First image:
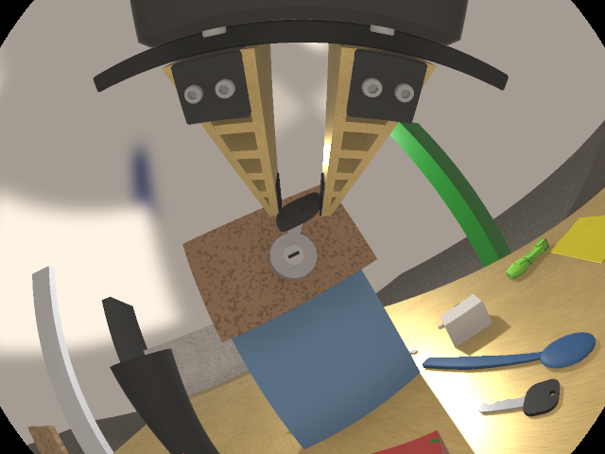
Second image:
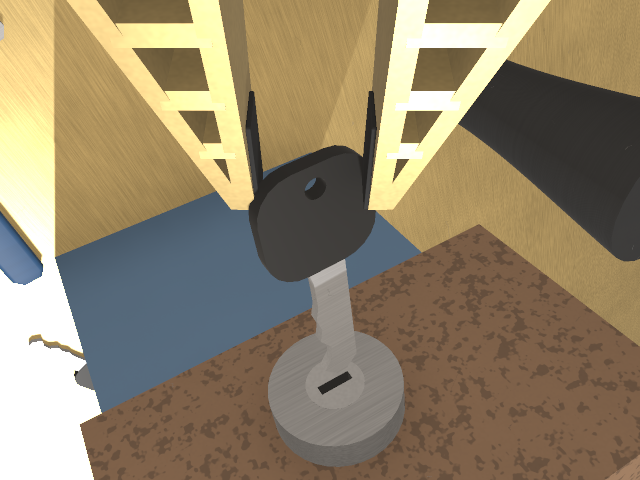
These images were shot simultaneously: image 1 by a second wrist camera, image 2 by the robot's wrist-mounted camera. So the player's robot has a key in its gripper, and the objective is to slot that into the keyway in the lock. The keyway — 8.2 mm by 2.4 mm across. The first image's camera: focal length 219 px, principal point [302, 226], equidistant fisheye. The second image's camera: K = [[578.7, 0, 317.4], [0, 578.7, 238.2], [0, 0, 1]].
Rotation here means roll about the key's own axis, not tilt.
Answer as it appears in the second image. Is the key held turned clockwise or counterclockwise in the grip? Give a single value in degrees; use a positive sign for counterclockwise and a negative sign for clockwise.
31
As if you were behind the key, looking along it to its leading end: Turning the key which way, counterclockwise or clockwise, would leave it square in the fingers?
Clockwise
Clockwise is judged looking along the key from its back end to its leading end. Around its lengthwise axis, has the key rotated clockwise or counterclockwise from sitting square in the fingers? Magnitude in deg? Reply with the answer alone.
Counterclockwise, 31 degrees
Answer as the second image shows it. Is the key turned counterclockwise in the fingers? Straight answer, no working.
Yes
